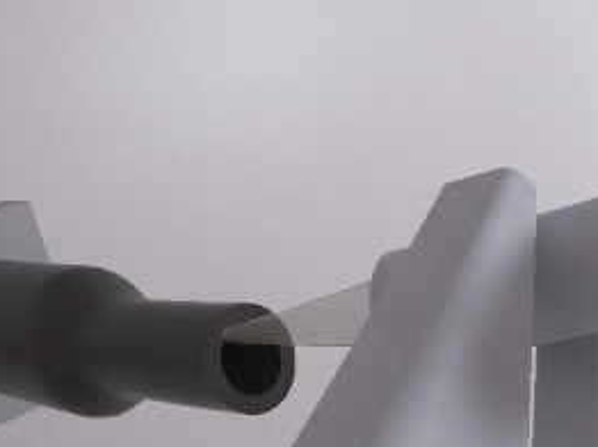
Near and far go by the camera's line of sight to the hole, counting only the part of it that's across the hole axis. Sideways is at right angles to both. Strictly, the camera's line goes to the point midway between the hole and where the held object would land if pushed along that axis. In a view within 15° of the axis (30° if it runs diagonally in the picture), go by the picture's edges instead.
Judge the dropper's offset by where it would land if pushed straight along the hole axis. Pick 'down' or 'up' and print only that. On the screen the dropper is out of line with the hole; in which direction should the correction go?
down
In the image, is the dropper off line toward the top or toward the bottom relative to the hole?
Toward the top
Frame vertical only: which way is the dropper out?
Toward the top
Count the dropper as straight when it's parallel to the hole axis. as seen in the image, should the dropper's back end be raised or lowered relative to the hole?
it should be lowered.
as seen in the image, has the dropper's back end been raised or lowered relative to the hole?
it's been raised.
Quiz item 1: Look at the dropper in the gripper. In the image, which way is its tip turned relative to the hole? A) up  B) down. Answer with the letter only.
B
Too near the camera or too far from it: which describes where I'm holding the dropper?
Too near the camera.
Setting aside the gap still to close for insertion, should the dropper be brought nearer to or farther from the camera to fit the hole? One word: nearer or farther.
farther
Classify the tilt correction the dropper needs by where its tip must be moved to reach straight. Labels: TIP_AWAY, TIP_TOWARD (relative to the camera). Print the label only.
TIP_AWAY
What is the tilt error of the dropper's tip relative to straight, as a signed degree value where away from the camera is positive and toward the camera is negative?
-7°
